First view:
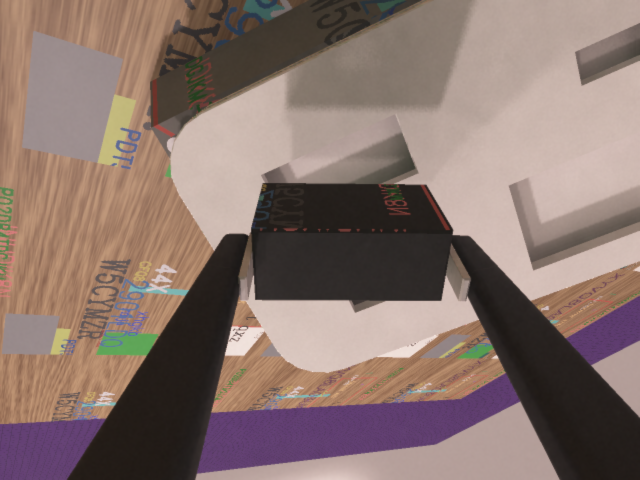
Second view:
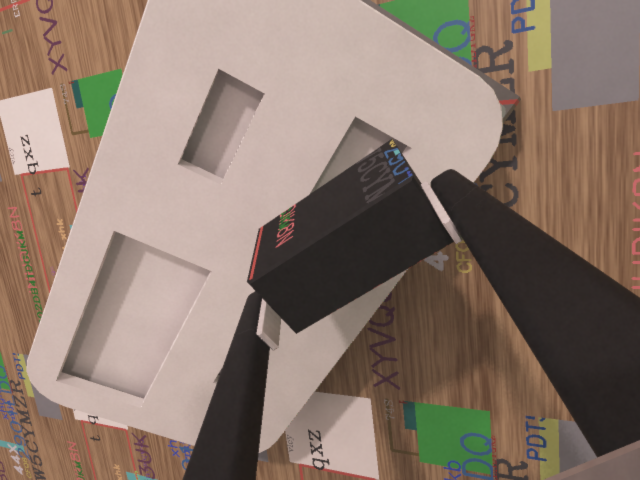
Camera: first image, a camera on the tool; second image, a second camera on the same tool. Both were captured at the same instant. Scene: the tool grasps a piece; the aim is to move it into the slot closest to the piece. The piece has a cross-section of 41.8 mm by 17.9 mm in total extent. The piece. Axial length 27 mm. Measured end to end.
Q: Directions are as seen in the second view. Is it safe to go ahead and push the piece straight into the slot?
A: Not yet. Roll the piece 25° counterclockwise, as seen from its tail end. Shift the piece 0.19 cm right and 0.44 cm to the far side. Then push it straight in.
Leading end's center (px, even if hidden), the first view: [343, 214]
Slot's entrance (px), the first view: [339, 174]
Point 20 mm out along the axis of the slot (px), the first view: [344, 197]
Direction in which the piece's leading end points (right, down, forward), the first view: [-0.02, -0.47, 0.88]
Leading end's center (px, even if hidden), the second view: [342, 210]
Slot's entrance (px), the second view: [345, 193]
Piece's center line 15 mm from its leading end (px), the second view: [345, 236]
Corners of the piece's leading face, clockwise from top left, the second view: [262, 228], [390, 141], [424, 192], [299, 270]
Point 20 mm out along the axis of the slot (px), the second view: [351, 224]
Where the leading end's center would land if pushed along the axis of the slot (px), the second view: [337, 181]
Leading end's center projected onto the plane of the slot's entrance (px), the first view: [339, 189]

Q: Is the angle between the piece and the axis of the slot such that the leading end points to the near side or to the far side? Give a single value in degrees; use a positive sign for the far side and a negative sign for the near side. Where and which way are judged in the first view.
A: -2

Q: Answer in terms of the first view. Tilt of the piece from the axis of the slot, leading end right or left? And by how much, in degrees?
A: 1° right
